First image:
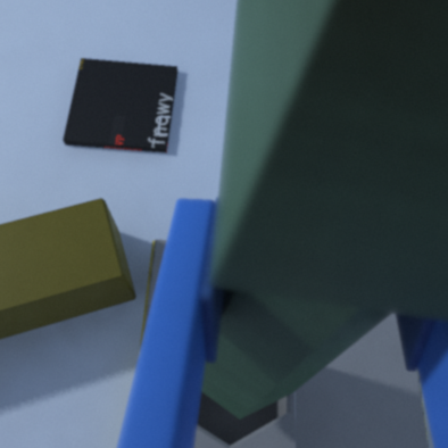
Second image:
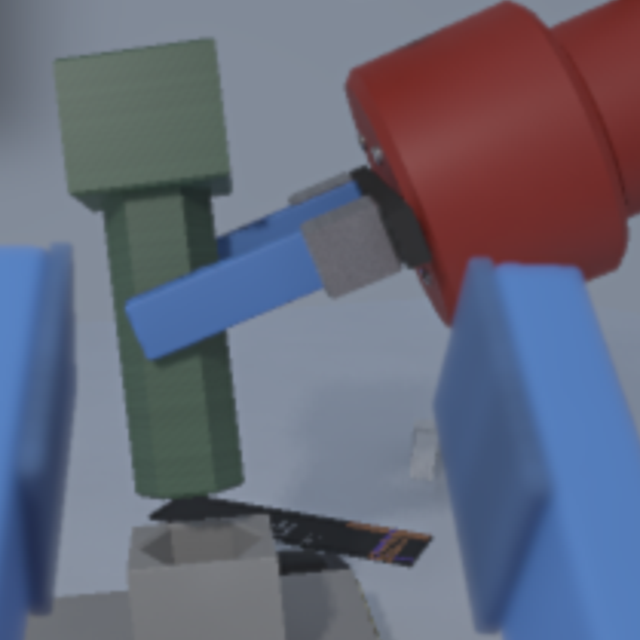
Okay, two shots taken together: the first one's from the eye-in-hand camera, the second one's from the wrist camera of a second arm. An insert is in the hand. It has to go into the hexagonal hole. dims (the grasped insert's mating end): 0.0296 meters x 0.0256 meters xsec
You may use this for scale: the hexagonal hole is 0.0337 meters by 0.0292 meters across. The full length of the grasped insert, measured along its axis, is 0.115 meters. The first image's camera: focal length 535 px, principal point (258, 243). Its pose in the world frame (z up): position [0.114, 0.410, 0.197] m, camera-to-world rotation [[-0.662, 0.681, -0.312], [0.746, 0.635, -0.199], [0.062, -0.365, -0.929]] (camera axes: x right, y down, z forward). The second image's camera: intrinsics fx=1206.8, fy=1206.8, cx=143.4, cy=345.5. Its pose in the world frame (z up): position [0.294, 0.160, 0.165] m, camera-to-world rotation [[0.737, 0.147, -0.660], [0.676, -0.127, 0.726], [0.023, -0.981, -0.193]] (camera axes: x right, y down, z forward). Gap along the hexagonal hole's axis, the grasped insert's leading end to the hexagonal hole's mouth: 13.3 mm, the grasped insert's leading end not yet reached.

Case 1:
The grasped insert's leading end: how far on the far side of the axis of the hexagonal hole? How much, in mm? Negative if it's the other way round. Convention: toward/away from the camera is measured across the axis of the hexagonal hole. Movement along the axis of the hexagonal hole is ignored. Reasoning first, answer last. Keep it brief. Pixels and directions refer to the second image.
The second image: tip at (190, 491), hexagonal hole at (200, 540)
The first image: tip at (242, 358), hexagonal hole at (232, 378)
Let g be the gap along the axis, d the offset away from the second image's camera, and s the offset to the right in the second image
s ≈ -1.3 mm
In the second image it looks 13.2 mm out along the axis: 0.94 g + 0.35 d = 13.2
In the first image it looks 2.0 mm across the axis (right is positive): 1.0 d + 0.08 s = 2.0
Solving: g = 13.3 mm, d = 2.1 mm
Final answer: 2.1

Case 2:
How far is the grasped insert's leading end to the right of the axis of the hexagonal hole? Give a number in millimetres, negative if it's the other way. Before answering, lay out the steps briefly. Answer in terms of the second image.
Tip at (190, 491), hexagonal hole at (200, 540)
Gap along the axis ≈ 13.3 mm
Pushed straight in, it lands at (195, 538)
Its miss has a component of 4.7 px left
Scale that way ≈ 3.71 px/mm
Offset = 4.7 / 3.71 = 1.3 mm
Final answer: -1.3

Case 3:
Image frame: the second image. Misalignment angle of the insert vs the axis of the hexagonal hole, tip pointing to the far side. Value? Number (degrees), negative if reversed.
-11

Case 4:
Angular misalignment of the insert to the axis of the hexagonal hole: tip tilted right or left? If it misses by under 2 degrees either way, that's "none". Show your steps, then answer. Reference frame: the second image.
Tip at (190, 491)
50 mm back along its center line: (168, 306)
If it were straight, that would be at (170, 308)
The difference has a component of 1.2 px left
At about 3.78 px/mm, that's 1.2 / 3.78 = 0.3 mm
Its rear end leans asin(0.3 / 50) = 0° that way
Final answer: none
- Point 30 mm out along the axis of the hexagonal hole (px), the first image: (235, 341)
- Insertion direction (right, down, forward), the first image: [-0.06, 0.49, 0.87]
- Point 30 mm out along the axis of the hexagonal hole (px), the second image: (188, 433)
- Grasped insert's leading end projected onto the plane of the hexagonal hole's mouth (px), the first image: (240, 373)

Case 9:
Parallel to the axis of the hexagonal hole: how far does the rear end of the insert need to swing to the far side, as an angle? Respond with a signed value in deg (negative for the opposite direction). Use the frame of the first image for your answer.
-2

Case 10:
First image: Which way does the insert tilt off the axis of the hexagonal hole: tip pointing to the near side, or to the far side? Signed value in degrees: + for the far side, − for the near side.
-2
